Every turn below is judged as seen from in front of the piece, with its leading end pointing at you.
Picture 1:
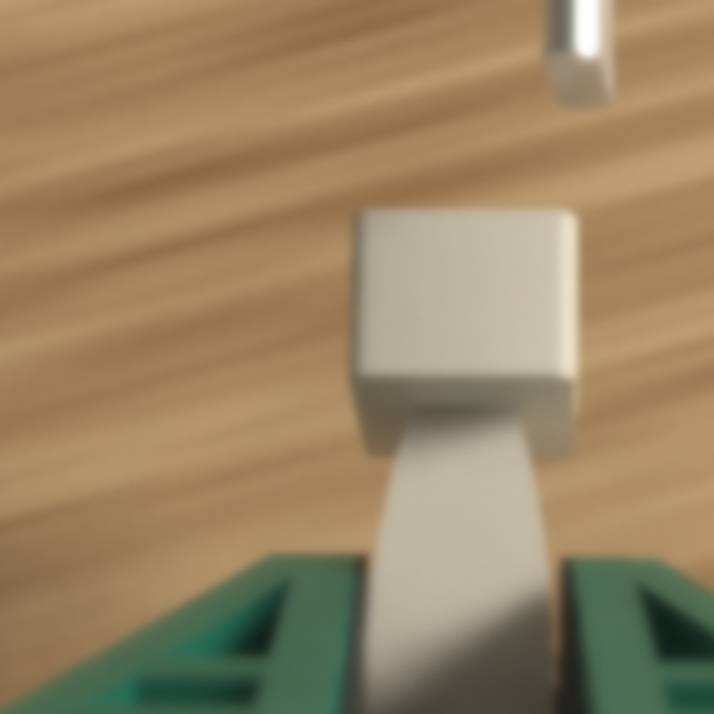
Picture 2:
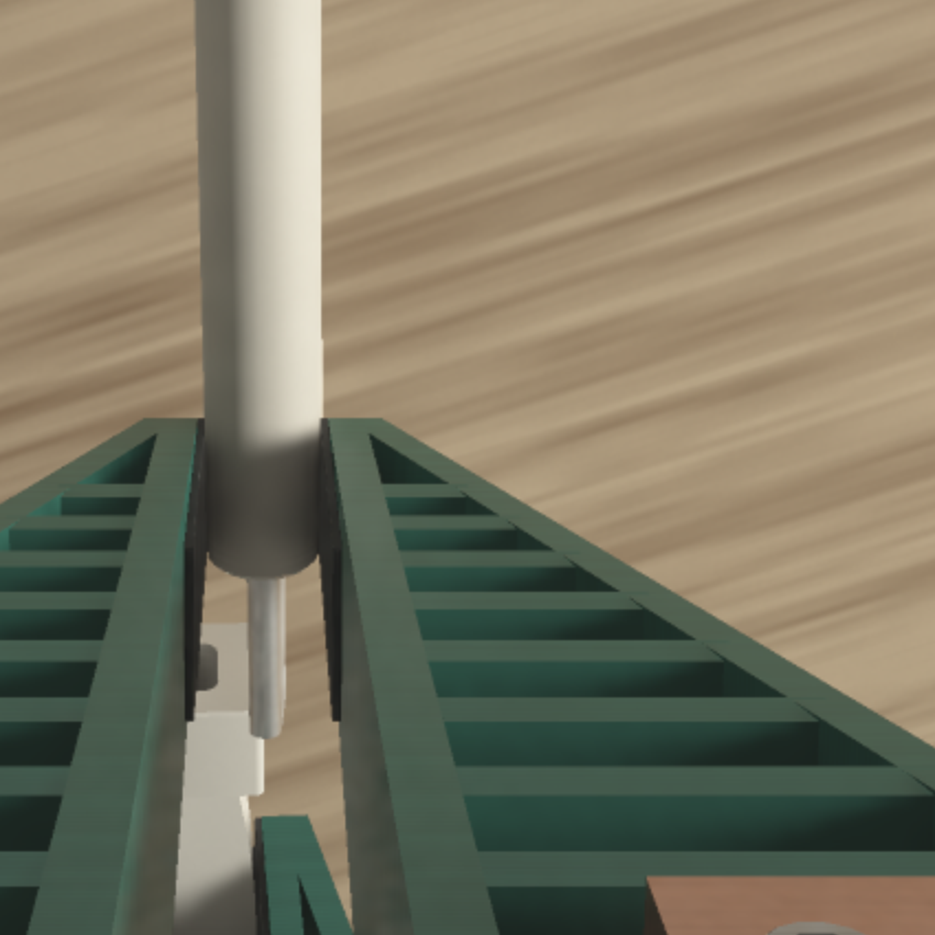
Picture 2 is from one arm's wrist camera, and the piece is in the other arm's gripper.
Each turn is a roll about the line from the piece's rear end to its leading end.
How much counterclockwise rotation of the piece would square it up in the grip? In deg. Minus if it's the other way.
2
